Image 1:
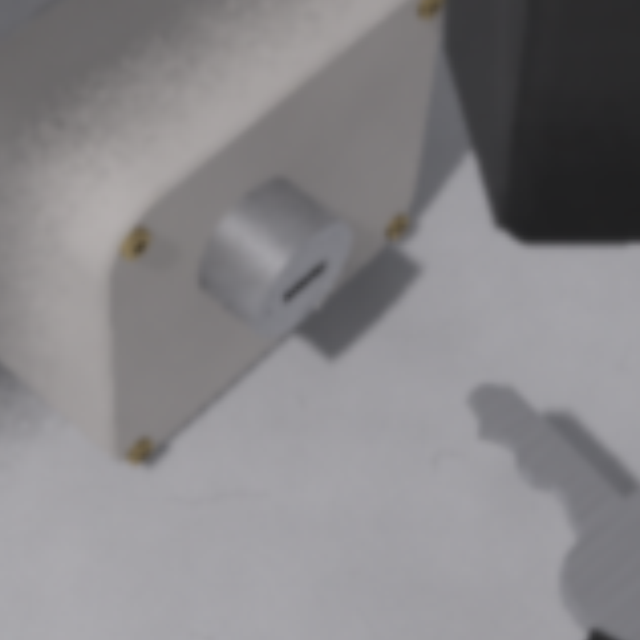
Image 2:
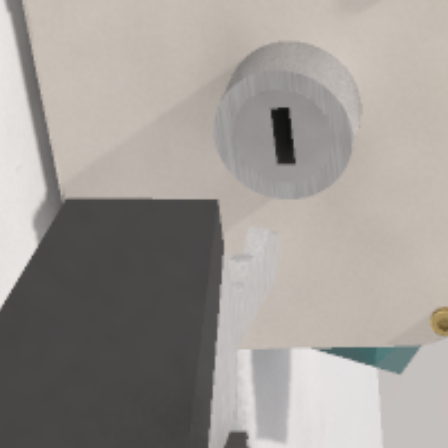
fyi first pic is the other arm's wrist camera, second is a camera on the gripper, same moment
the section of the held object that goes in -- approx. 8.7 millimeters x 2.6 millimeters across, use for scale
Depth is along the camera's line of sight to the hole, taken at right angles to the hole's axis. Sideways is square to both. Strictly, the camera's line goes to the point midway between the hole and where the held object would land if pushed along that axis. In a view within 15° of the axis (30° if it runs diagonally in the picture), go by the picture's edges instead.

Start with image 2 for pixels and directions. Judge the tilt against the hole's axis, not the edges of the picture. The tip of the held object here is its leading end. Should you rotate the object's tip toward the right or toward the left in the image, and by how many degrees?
Toward the left, 6°
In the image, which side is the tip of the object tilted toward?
Right
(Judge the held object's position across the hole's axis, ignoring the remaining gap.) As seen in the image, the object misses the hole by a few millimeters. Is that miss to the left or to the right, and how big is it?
To the right, 2.9 mm
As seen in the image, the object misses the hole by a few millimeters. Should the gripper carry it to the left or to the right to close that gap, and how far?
To the left, 2.9 mm
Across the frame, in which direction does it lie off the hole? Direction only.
right
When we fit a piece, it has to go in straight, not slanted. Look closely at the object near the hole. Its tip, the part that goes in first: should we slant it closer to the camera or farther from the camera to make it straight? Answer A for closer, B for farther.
A
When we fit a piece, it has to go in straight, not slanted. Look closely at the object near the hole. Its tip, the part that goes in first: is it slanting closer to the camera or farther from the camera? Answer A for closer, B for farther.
B
